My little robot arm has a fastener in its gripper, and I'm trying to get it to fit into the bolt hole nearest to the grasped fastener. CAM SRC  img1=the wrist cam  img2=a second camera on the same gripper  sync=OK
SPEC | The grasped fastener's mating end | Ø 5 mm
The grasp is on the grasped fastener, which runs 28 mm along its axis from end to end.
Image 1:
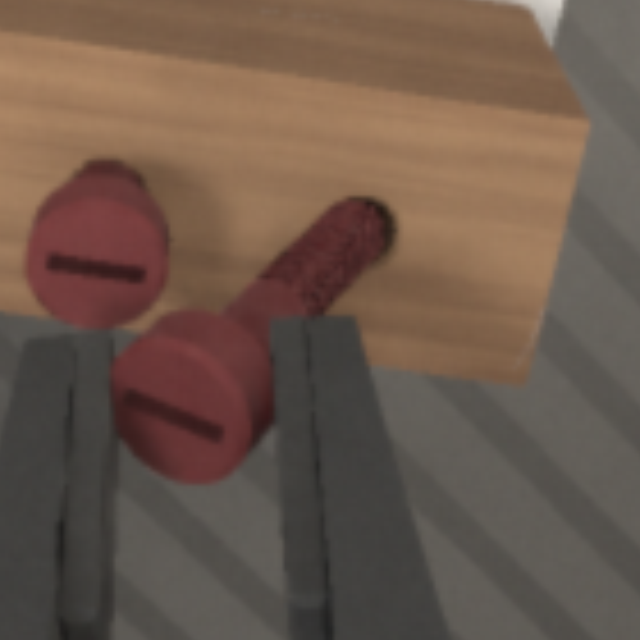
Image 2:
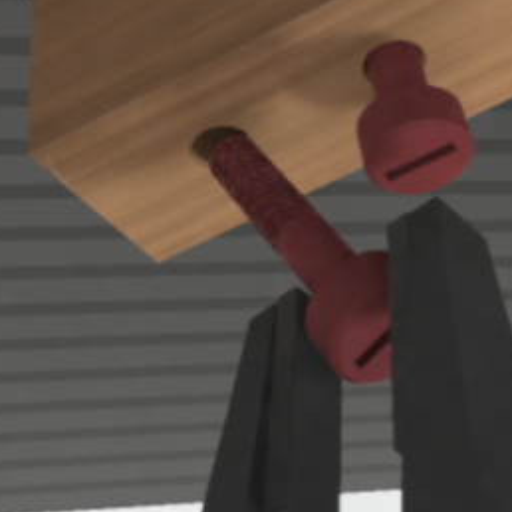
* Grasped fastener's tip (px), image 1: (354, 230)
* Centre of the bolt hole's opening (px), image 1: (360, 234)
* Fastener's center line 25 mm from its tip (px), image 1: (197, 390)
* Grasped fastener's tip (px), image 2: (232, 157)
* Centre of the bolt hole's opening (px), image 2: (220, 147)
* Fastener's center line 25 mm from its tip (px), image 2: (366, 311)
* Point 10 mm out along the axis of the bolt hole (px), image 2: (230, 234)
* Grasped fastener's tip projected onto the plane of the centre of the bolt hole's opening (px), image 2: (231, 148)
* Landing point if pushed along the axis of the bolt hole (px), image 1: (352, 223)
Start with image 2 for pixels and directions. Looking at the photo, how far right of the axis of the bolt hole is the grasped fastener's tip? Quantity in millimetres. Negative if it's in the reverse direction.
+1.0
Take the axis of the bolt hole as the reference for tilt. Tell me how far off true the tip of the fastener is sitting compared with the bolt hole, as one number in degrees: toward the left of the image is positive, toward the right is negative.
20.8°
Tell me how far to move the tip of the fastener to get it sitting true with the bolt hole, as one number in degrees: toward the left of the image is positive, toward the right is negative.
-20.8°
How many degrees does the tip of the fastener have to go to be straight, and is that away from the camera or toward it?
15.8°, toward the camera
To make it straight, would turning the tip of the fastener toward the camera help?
Yes
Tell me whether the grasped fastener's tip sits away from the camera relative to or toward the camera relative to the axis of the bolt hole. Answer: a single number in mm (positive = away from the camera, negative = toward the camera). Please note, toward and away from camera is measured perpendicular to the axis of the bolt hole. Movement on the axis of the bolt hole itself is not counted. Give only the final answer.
+0.3
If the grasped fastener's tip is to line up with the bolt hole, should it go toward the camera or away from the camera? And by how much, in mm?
Toward, 0.3 mm
